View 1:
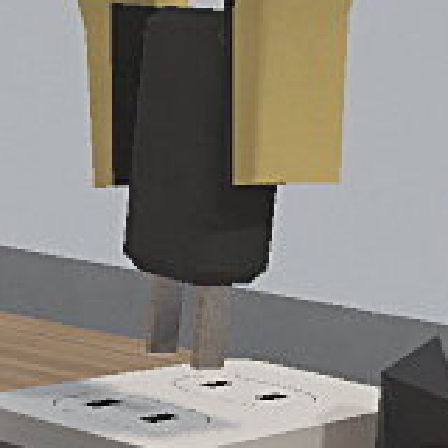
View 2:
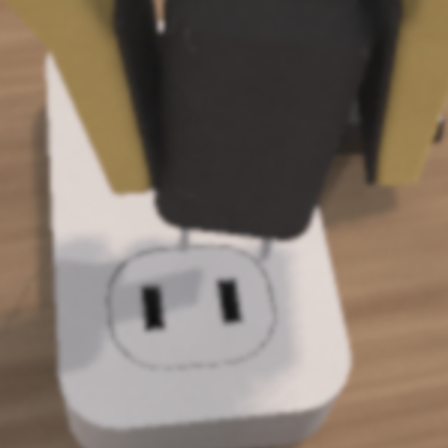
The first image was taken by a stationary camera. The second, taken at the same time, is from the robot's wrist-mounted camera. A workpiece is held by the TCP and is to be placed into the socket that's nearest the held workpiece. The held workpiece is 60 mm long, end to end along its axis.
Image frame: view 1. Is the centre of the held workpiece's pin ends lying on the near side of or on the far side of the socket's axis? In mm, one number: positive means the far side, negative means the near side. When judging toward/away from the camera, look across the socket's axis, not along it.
1.7

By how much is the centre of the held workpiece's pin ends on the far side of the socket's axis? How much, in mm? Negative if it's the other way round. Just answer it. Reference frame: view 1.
1.7

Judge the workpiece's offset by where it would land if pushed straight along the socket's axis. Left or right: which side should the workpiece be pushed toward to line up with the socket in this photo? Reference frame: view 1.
left

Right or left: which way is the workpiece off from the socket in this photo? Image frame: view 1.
It's off to the right.

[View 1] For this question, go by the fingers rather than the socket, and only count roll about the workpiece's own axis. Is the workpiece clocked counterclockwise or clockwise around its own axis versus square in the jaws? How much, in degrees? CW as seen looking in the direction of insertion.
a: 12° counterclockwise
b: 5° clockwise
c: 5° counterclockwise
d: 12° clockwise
b

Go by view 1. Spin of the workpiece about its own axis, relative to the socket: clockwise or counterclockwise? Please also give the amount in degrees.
13° clockwise
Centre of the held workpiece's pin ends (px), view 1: (183, 361)
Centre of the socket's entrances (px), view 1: (131, 410)
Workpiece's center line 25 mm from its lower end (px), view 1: (199, 220)
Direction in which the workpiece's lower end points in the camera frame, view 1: [-0.09, 0.97, 0.22]
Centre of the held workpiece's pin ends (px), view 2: (224, 240)
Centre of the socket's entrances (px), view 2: (191, 304)
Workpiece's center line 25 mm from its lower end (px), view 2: (241, 151)
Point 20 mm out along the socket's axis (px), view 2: (197, 245)
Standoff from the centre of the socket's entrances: 9.3 mm
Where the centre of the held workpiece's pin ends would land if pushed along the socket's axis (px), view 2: (220, 267)
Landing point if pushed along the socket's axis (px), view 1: (178, 413)

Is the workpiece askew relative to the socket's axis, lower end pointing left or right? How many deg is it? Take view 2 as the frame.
1° left

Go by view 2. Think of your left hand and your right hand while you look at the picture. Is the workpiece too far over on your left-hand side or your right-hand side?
It's too far over on the right-hand side.

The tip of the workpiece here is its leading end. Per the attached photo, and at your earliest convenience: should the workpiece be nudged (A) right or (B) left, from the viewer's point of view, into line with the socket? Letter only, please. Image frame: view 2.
B
